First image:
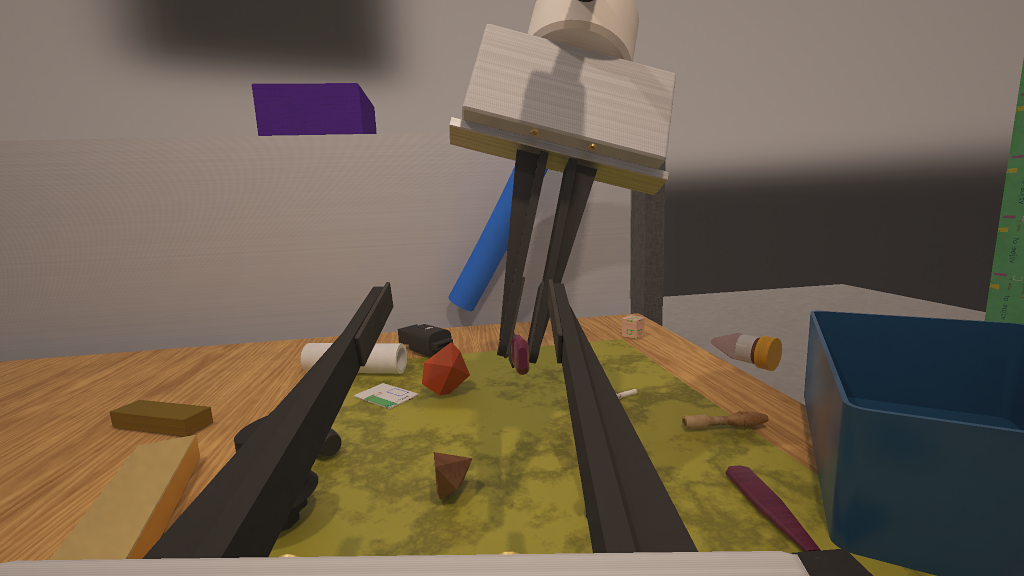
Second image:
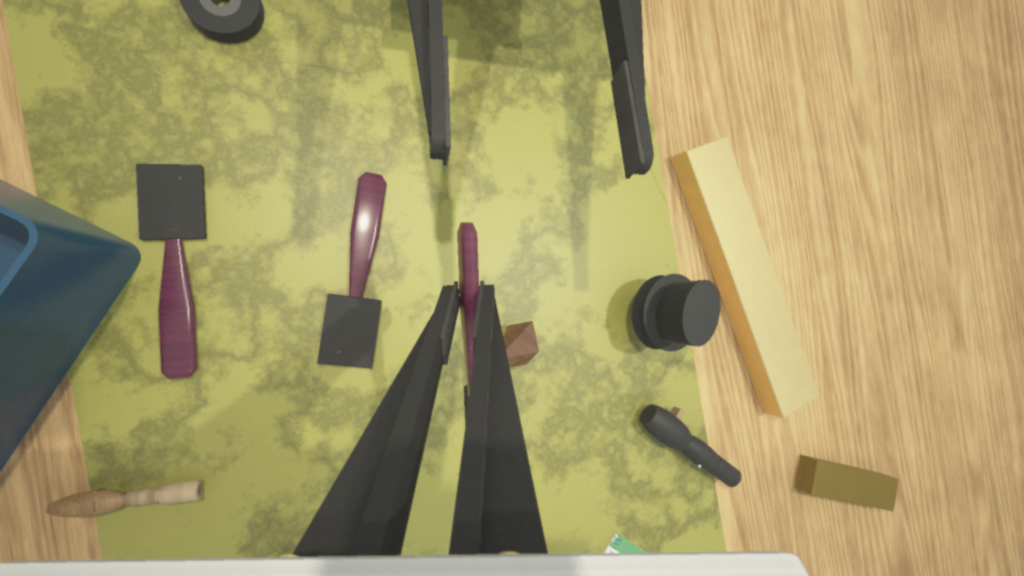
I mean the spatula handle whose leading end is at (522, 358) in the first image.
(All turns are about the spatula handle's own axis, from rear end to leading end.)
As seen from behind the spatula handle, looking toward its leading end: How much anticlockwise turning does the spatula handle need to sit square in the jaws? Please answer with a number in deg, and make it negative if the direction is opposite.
16
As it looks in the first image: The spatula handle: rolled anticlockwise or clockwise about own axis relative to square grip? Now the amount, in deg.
anticlockwise, 16 degrees
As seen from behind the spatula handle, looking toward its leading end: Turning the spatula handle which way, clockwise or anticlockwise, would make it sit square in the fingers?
anticlockwise
